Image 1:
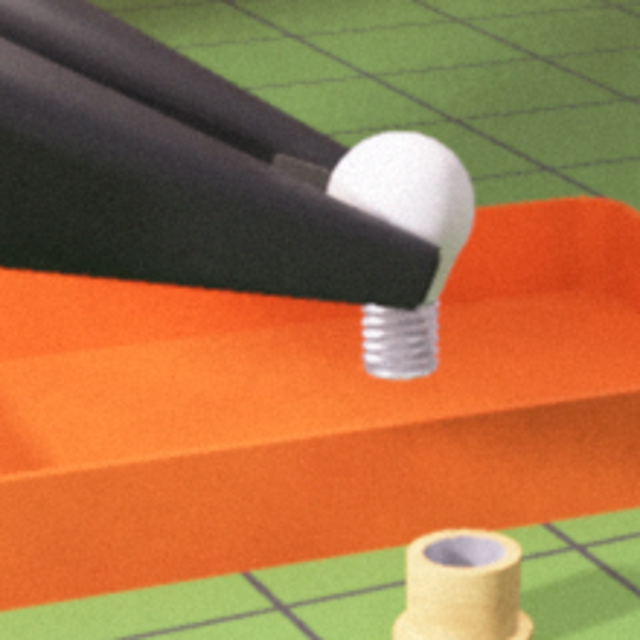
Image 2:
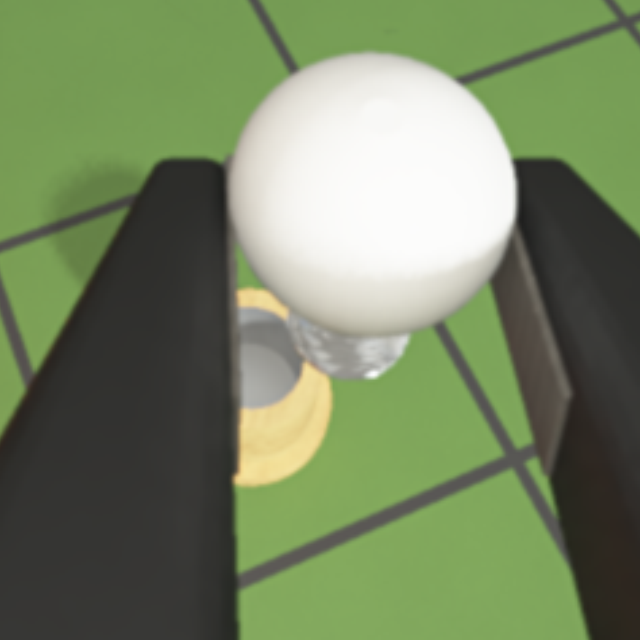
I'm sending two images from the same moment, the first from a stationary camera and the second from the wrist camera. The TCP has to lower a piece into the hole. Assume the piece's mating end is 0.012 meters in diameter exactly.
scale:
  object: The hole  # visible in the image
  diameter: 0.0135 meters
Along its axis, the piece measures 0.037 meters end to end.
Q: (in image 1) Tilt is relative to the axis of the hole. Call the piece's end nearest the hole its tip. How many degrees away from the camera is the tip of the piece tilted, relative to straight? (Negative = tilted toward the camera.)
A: -2°

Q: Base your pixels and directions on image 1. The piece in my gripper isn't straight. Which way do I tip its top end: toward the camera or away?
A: Toward the camera.

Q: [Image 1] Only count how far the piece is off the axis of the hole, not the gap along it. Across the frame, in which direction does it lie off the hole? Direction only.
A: left

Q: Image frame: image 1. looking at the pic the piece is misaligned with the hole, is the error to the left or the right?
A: to the left

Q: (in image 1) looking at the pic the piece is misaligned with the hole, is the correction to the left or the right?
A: to the right

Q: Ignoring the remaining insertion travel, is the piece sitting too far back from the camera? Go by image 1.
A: No.

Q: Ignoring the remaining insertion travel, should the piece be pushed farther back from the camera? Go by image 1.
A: Yes.
